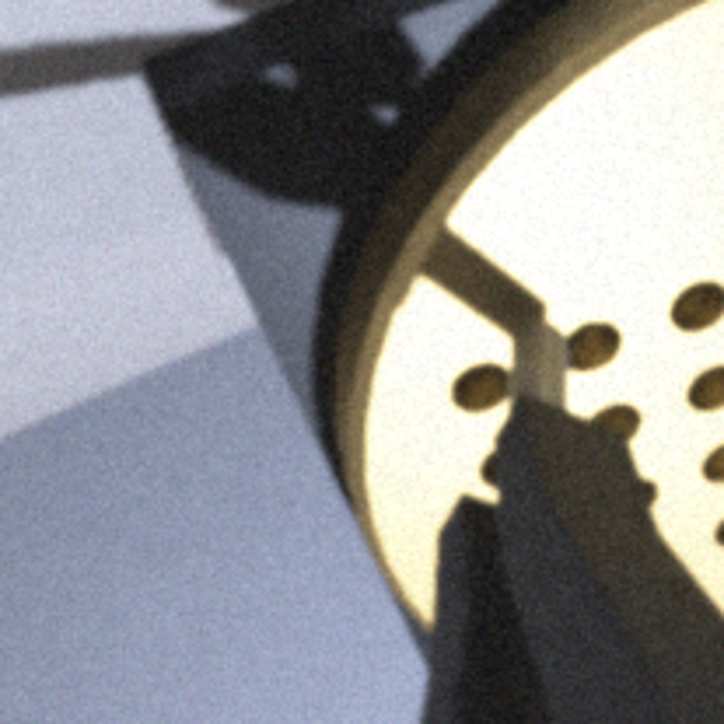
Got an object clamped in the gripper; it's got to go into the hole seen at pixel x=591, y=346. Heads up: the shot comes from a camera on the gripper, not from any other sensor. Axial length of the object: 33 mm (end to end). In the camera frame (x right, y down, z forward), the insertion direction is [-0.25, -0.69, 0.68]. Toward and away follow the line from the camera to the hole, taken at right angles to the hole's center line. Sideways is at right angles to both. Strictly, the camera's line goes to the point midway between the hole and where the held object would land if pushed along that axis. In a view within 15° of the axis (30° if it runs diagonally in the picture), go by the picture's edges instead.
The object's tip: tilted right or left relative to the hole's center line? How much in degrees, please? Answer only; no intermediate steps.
14.4° right
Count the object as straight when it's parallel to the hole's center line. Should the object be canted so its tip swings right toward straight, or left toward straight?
Left
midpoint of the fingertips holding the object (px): (529, 485)
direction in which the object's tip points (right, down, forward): [0.06, -0.66, 0.75]
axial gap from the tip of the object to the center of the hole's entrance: 3 mm
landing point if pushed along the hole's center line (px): (531, 328)
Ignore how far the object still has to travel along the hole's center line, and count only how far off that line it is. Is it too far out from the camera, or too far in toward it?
Too far in toward the camera, 7 mm.
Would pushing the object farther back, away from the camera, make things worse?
No
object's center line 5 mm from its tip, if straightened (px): (552, 370)
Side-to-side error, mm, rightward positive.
-5 mm
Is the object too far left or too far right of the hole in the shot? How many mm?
Left, 5 mm
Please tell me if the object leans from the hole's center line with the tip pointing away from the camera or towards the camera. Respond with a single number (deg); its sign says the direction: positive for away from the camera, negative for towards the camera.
10.6
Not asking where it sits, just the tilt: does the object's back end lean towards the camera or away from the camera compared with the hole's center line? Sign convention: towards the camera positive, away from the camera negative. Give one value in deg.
10.6
